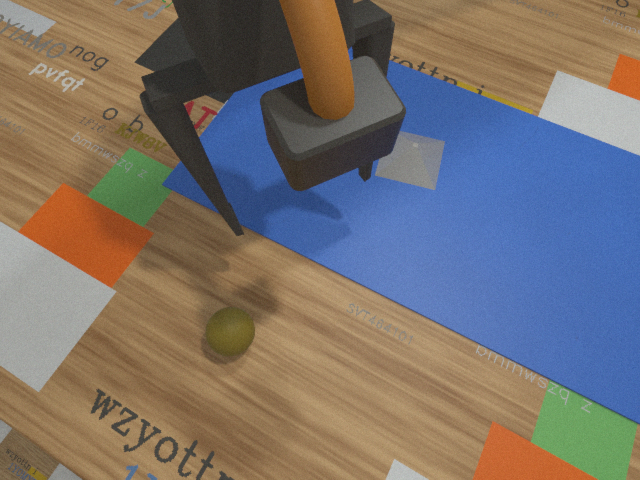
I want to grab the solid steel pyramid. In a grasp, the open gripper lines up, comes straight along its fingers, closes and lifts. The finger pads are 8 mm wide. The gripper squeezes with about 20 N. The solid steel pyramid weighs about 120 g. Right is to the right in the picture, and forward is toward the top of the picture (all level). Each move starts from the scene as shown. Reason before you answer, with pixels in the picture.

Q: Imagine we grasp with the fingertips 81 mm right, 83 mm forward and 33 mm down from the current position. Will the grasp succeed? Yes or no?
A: Open fingertips: (360, 150) and (451, 112)
Their height above the table: 16 mm
Way in: clear.
Between the pads: nothing. They close 4 mm short of it.
Answer: No

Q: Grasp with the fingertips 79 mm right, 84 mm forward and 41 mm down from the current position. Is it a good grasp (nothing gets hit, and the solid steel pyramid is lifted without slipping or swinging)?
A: Open fingertips: (357, 155) and (446, 118)
Their height above the table: 8 mm
Way in: clear.
The fingers overlap it by 3 mm from their tips.
They meet a corner or a slope.
That's too steep for friction to hold.
Answer: No.
